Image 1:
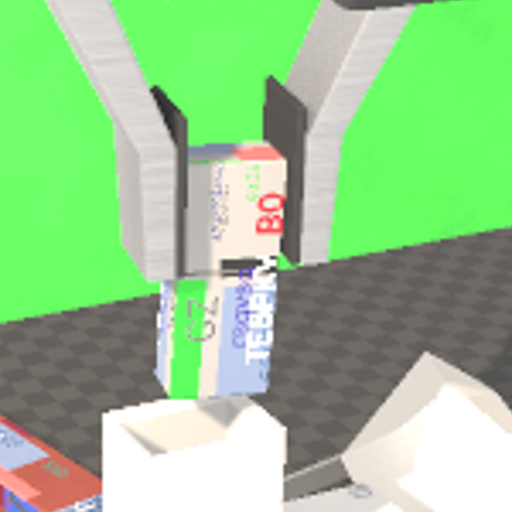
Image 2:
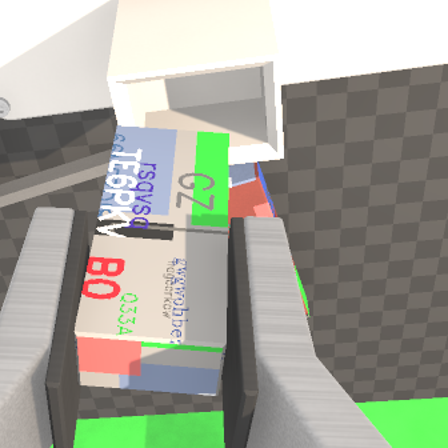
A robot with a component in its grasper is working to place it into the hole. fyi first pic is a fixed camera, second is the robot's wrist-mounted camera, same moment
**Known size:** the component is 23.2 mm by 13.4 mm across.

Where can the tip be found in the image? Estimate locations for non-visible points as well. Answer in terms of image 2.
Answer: (171, 154)

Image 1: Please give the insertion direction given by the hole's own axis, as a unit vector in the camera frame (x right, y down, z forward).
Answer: [0.02, 0.87, 0.49]

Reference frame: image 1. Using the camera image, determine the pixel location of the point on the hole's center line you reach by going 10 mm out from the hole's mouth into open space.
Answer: (194, 383)

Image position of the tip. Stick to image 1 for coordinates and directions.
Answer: (210, 385)

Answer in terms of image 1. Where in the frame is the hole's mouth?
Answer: (193, 421)

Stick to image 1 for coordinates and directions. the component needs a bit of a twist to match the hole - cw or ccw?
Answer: ccw

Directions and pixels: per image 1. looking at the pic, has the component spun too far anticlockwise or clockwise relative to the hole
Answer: clockwise

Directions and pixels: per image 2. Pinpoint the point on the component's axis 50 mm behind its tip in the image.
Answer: (152, 332)

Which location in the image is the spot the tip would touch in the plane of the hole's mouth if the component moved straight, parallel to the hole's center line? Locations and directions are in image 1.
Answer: (210, 408)

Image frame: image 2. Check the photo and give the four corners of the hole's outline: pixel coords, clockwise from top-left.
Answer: (125, 89), (263, 70), (268, 148), (141, 163)

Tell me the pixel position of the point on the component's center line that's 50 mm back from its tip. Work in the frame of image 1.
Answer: (225, 183)

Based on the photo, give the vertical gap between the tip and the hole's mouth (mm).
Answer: 6 mm

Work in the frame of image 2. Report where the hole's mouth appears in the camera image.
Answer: (199, 119)

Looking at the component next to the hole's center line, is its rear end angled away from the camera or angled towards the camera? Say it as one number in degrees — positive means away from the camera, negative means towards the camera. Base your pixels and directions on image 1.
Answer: +1

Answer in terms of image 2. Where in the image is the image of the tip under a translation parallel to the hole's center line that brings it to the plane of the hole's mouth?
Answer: (172, 138)

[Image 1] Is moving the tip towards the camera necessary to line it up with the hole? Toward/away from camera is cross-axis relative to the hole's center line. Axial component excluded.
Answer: Yes

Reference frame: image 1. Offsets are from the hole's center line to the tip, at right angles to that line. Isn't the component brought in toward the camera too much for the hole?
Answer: No

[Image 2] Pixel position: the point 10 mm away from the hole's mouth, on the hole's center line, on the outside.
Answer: (199, 146)

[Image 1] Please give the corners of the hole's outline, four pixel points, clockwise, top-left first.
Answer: (120, 416), (227, 392), (266, 425), (156, 451)

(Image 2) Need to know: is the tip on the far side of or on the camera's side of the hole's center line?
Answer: Far side

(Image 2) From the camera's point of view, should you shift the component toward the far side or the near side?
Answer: The near side
